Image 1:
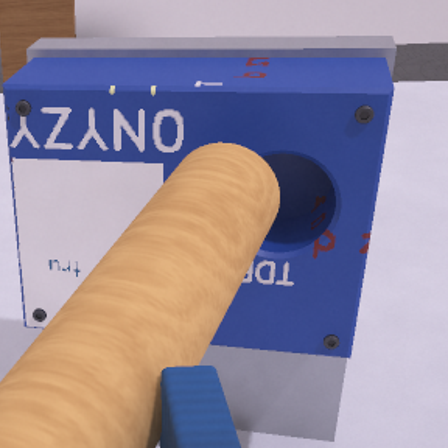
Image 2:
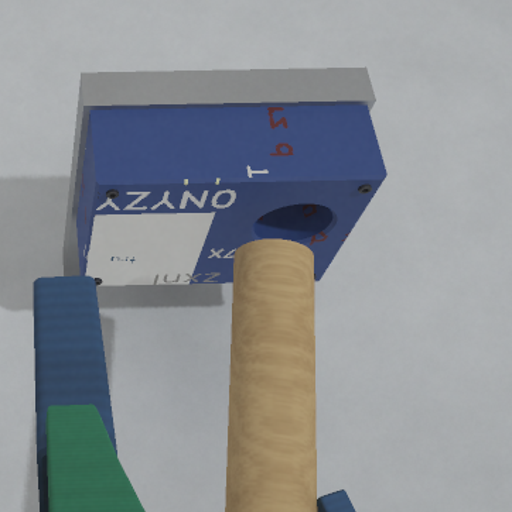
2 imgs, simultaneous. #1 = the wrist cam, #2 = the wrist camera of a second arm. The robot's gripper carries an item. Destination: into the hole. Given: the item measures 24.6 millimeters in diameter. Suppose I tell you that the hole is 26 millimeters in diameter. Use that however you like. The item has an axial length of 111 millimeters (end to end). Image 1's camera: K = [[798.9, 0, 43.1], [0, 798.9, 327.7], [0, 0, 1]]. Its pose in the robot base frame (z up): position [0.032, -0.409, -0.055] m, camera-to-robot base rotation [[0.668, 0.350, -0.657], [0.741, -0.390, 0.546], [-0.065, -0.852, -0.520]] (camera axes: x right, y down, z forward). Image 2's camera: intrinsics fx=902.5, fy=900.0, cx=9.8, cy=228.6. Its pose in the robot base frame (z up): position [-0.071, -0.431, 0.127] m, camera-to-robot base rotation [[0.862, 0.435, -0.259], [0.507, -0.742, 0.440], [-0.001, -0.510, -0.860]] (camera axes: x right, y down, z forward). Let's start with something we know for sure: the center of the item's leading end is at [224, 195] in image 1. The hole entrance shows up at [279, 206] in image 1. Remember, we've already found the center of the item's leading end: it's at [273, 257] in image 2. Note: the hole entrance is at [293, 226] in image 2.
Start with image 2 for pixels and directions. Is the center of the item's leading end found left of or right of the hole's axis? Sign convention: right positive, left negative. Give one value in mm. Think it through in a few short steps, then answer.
Tip at [273, 257], hole at [293, 226]
Gap along the axis ≈ 16.9 mm
Pushed straight in, it lands at [264, 212]
Its miss has a component of 25.5 px left
Scale that way ≈ 3.13 px/mm
Offset = 25.5 / 3.13 = 8.1 mm
So: -8.1
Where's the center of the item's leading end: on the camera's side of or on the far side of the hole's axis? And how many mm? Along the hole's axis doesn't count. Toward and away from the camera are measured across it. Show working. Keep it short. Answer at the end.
Image 2: tip at [273, 257], hole at [293, 226]
Image 1: tip at [224, 195], hole at [279, 206]
Let g be the gap along the axis, d the offset away from image 2's camera, and s the offset to the right in image 2
s ≈ -8.2 mm
In image 2 it looks 8.6 mm out along the axis: 0.88 g + 0.48 d + 0.01 s = 8.6
In image 1 it looks -1.9 mm out along the axis: 0.39 g + 0.86 d - 0.32 s = -1.9
Solving: g = 16.9 mm, d = -12.9 mm
So: camera's side, 12.9 mm
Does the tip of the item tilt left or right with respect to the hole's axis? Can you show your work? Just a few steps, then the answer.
Tip at [273, 257]
50 mm back along its center line: [271, 407]
If it were straight, that would be at [303, 407]
The difference has a component of 30.8 px left
At about 3.54 px/mm, that's 30.8 / 3.54 = 8.7 mm
Its back end leans asin(8.7 / 50) = 10° that way, so its tip points right
So: right
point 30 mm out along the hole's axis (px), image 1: [273, 261]
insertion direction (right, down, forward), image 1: [0.28, -0.52, 0.81]
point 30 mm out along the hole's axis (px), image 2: [310, 306]
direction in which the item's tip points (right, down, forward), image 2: [0.15, -0.87, 0.47]
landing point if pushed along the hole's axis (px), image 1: [231, 168]
